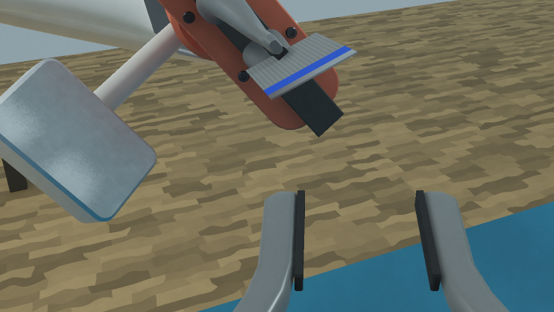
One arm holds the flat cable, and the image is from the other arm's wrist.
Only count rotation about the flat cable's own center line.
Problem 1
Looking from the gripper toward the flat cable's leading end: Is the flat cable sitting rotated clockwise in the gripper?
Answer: No
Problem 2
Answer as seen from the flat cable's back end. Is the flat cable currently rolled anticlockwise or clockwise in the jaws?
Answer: Anticlockwise
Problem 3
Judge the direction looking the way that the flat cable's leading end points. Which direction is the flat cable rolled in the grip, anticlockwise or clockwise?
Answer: Anticlockwise
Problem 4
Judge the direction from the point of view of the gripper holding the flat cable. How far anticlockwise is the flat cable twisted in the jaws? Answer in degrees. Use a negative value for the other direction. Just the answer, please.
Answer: 14.4
